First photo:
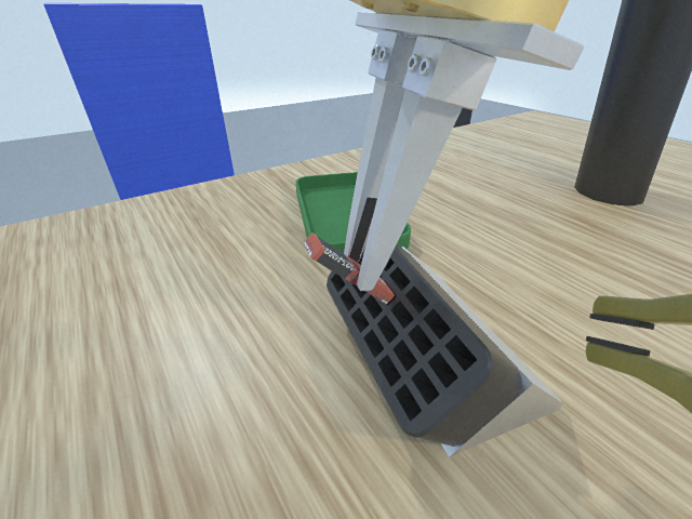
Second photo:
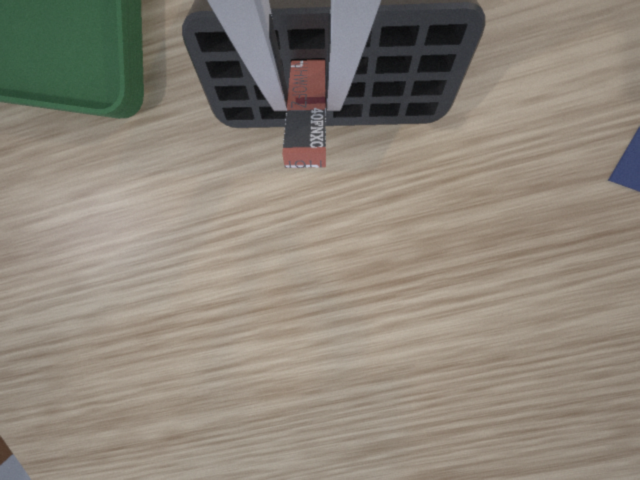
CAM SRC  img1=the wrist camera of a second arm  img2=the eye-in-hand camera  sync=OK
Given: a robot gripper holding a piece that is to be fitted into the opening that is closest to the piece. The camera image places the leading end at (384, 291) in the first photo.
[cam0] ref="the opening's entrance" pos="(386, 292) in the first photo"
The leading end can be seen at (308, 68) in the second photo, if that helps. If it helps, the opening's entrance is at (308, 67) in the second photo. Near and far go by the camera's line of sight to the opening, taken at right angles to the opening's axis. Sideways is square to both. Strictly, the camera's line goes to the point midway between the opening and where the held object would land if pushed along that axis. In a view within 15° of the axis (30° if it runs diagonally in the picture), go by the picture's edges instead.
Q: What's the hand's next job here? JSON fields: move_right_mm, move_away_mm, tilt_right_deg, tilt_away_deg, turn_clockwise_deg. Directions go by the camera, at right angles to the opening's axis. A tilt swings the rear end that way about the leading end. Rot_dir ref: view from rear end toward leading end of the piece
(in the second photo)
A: {"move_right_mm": -0.1, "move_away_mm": 0.0, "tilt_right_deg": 0, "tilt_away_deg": 0, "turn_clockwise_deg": 0}
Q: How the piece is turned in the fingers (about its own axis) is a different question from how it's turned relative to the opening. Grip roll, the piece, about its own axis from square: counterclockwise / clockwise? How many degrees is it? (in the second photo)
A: counterclockwise, 2°
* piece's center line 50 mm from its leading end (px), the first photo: (321, 250)
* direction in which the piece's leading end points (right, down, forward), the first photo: [0.66, 0.44, 0.61]
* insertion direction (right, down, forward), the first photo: [0.66, 0.43, 0.61]
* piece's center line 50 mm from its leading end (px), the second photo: (305, 148)
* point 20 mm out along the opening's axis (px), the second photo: (307, 94)
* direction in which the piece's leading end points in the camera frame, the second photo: [0.00, -0.87, 0.50]
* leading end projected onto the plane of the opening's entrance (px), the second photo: (308, 67)
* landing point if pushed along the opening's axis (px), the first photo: (386, 292)
